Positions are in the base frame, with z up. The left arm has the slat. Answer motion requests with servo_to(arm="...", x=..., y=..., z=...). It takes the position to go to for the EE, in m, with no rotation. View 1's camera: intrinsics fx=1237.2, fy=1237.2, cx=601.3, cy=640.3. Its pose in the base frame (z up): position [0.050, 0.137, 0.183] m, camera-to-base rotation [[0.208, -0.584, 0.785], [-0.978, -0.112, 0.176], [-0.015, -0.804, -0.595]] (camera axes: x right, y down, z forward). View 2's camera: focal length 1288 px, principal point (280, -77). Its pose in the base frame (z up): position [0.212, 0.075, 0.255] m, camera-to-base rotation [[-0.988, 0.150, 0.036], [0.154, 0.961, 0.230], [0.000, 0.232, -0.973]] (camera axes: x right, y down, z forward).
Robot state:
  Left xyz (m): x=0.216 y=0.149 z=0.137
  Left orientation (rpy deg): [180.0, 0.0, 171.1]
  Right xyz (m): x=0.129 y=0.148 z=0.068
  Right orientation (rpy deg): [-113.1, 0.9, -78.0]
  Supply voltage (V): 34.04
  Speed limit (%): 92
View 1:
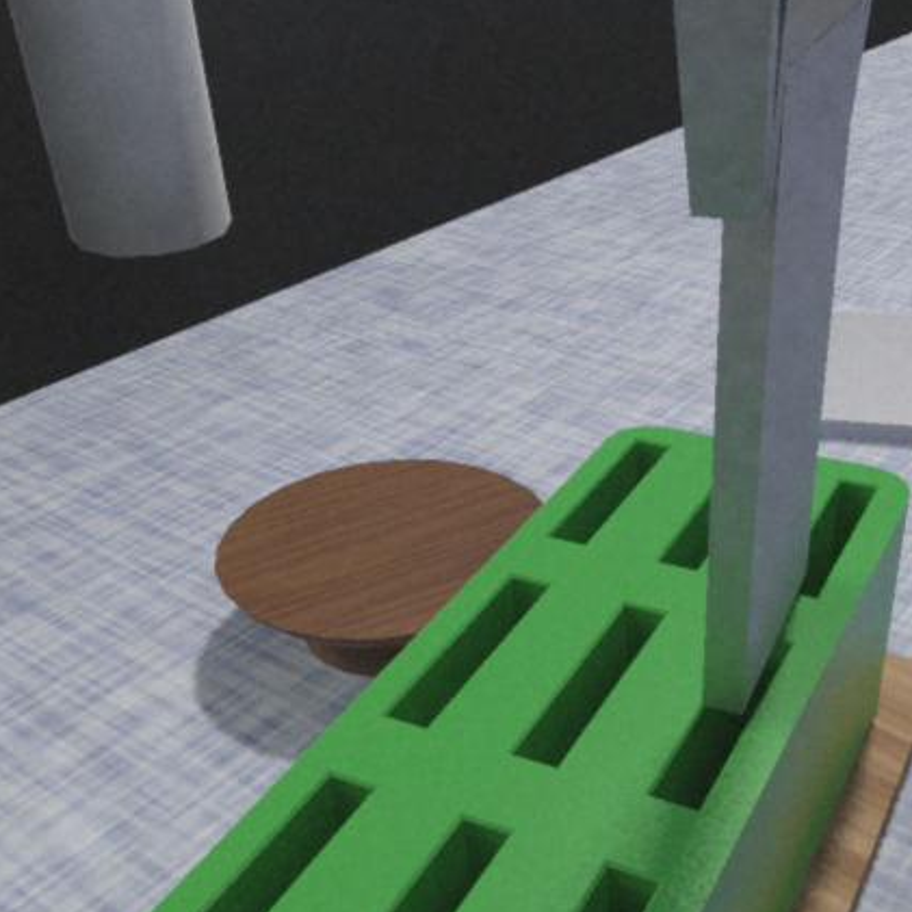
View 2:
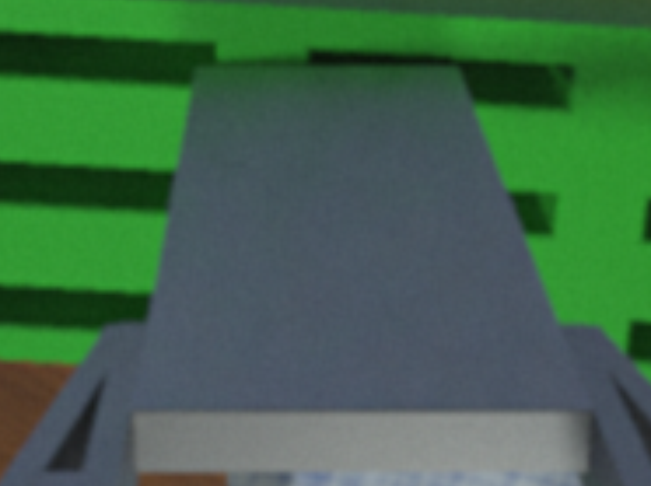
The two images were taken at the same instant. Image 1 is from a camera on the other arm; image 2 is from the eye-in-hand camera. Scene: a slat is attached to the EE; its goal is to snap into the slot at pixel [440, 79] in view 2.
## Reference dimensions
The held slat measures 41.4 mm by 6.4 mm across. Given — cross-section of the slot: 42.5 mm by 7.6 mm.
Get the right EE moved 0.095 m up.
servo_to(arm="right", x=0.129, y=0.148, z=0.163)

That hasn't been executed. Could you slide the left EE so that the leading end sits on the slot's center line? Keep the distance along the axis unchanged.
servo_to(arm="left", x=0.198, y=0.152, z=0.137)
